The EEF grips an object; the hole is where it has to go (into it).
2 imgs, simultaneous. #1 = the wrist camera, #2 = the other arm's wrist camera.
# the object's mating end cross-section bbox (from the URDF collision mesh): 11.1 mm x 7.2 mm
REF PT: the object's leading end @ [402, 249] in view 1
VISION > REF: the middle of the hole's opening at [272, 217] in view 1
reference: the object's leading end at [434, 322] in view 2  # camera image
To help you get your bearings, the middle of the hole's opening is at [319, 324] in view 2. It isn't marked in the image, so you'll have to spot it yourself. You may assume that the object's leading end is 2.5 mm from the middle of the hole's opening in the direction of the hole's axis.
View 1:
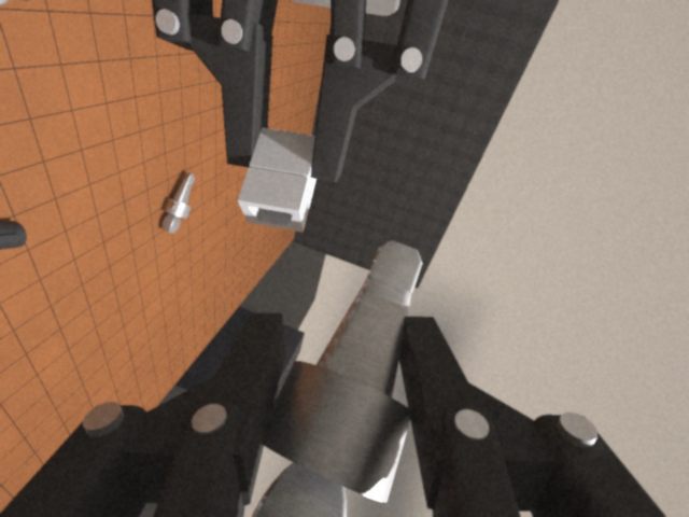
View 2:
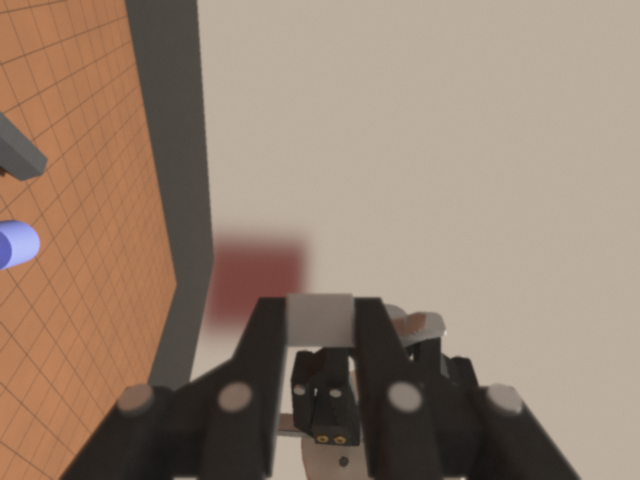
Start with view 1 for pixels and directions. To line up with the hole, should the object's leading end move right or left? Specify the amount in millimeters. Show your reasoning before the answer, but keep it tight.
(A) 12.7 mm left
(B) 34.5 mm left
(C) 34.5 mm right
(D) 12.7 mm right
Tip at [402, 249], hole at [272, 217]
Gap along the axis ≈ 2.5 mm
Pushed straight in, it lands at [403, 240]
Its miss has a component of 133.4 px right
Scale that way ≈ 3.87 px/mm
Offset = 133.4 / 3.87 = 34.5 mm
Answer: B
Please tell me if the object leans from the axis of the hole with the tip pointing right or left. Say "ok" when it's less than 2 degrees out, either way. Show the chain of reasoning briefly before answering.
Tip at [402, 249]
50 mm back along its center line: [324, 459]
If it were straight, that would be at [377, 474]
The difference has a component of 57.5 px left
At about 5.07 px/mm, that's 57.5 / 5.07 = 11.3 mm
Its rear end leans asin(11.3 / 50) = 13° that way, so its tip points right
Answer: right
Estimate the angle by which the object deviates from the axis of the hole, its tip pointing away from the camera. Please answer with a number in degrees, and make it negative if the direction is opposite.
4
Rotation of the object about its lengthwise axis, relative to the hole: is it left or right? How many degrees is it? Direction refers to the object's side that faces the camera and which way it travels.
left, 2 degrees
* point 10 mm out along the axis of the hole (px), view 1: [262, 252]
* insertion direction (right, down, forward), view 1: [0.16, -0.91, 0.38]
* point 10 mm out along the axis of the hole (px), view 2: [319, 326]
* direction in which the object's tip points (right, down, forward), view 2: [0.22, -0.37, -0.90]
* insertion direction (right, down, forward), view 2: [0.00, -0.30, -0.95]
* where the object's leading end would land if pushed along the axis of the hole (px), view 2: [437, 321]
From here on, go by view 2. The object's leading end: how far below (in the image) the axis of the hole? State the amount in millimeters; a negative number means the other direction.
-0.9
